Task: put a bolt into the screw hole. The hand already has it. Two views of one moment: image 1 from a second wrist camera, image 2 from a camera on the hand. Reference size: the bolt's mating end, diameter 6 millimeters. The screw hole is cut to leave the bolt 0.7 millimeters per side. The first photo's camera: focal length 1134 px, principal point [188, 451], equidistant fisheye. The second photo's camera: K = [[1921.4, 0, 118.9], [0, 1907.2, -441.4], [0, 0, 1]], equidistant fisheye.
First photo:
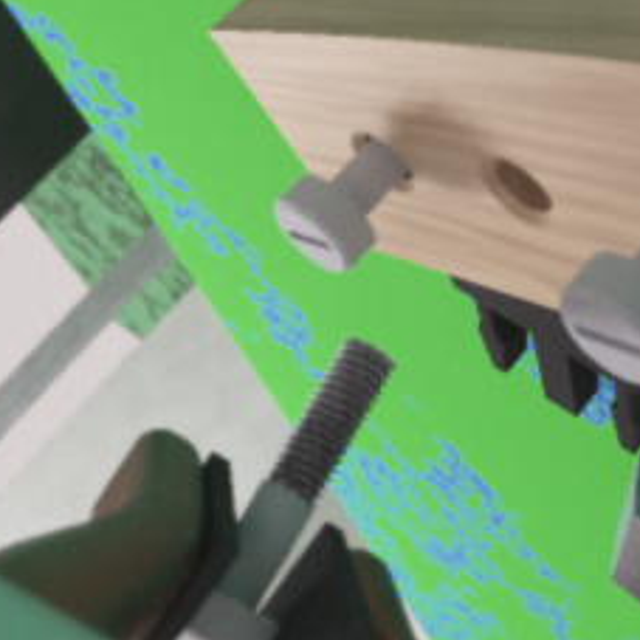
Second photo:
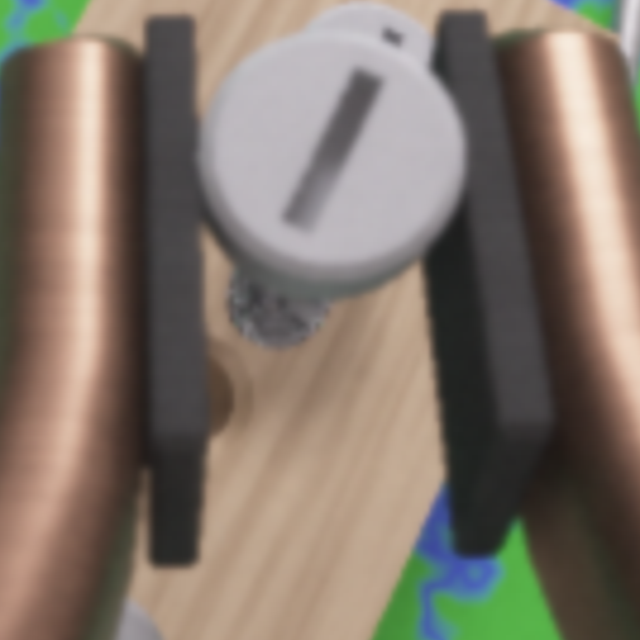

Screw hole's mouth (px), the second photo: [186, 394]
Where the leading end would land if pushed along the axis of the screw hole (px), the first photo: [508, 196]
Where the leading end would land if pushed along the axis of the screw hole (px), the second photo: [185, 365]
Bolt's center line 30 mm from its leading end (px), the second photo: [329, 162]
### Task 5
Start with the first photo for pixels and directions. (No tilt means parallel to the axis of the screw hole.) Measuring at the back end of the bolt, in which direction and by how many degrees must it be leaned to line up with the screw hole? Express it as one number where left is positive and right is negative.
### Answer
+12°
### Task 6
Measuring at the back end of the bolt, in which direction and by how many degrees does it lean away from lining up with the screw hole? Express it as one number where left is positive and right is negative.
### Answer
-12°
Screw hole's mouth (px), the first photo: [517, 192]
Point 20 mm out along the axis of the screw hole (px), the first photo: [393, 332]
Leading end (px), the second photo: [276, 302]
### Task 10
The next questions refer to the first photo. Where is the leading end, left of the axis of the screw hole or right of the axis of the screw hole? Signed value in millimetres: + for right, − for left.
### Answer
-0.4
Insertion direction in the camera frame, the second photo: [-0.21, 0.55, 0.81]
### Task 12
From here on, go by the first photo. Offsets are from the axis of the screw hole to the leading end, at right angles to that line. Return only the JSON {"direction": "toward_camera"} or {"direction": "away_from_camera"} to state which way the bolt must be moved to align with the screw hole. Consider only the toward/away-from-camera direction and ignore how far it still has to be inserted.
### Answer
{"direction": "toward_camera"}
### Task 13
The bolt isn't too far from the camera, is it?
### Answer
Yes, it is.
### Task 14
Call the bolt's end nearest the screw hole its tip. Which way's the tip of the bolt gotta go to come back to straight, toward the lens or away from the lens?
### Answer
Away
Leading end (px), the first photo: [371, 351]
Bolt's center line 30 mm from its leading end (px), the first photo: [213, 621]
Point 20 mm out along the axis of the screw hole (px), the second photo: [268, 343]
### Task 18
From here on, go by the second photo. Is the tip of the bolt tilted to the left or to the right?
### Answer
The tip is tilted to the right.
